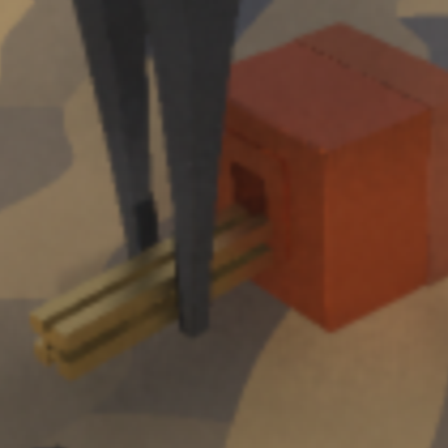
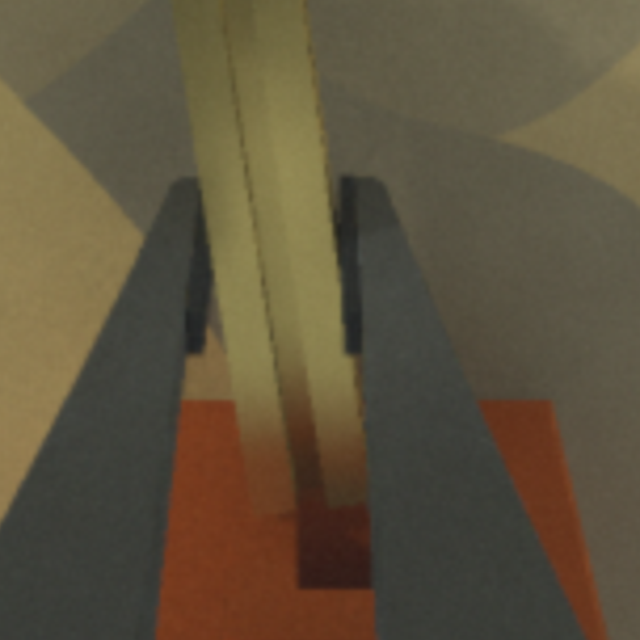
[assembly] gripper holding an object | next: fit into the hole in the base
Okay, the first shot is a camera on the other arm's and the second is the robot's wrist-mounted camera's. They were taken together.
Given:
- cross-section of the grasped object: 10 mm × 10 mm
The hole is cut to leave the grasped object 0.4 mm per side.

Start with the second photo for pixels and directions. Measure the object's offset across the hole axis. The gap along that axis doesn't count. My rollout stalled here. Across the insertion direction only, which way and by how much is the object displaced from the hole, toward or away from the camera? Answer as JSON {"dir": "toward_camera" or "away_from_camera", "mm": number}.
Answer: {"dir": "away_from_camera", "mm": 6.5}
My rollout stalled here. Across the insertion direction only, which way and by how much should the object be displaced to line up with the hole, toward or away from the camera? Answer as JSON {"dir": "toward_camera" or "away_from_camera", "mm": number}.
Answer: {"dir": "toward_camera", "mm": 6.5}
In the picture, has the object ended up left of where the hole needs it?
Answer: Yes
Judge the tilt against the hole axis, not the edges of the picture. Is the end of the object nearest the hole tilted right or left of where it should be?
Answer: right
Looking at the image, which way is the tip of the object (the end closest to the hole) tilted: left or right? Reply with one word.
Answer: right
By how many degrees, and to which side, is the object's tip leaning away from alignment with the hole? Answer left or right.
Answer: 7.4 degrees, right
